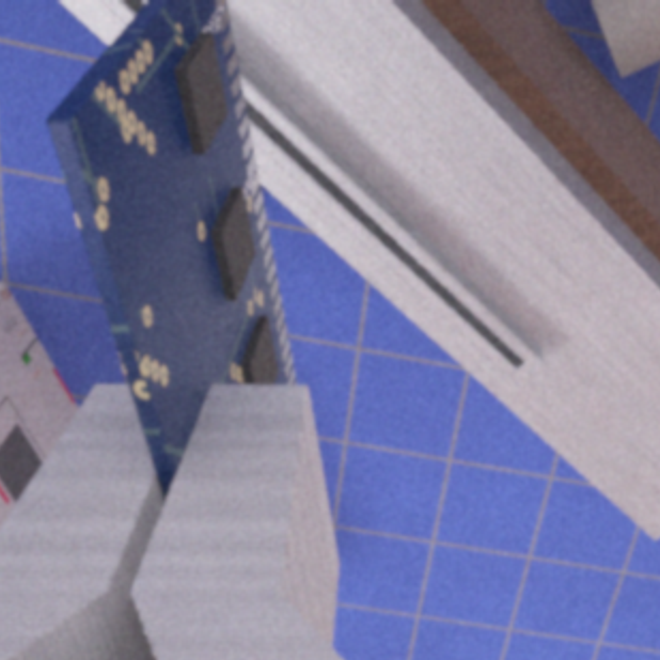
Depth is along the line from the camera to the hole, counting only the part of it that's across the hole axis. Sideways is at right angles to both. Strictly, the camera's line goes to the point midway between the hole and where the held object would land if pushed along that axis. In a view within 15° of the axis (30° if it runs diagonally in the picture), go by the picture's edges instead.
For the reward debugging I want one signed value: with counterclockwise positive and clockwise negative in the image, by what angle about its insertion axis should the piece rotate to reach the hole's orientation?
43°

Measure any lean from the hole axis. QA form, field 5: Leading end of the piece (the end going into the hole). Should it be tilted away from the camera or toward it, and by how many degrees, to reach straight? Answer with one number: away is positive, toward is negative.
7°

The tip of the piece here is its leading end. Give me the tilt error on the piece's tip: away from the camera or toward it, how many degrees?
Toward the camera, 7°

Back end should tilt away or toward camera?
toward

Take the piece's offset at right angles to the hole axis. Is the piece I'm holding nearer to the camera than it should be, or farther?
It's nearer than it should be.

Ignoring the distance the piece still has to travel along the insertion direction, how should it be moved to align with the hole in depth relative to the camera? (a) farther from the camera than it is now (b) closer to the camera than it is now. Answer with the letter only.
a
